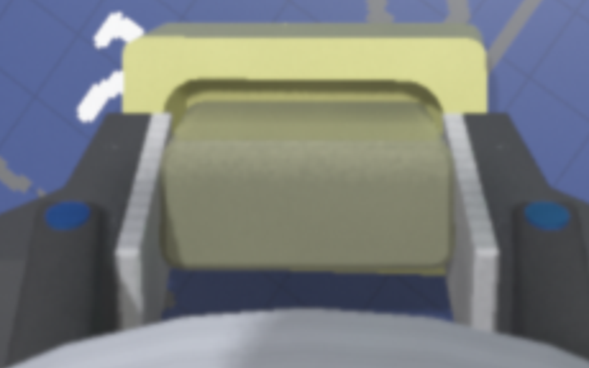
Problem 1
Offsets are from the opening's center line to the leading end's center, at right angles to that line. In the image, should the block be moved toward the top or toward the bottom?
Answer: Bottom
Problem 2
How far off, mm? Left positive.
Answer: -1.2 mm
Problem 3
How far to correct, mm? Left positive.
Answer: 1.2 mm
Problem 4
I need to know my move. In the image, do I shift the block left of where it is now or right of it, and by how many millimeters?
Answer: Left of it, 1.2 mm
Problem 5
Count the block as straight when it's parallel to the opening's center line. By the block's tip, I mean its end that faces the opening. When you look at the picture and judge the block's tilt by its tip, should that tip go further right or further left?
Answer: The tip should go further right.
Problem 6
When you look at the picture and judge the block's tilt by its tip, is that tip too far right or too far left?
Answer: The tip is too far left.
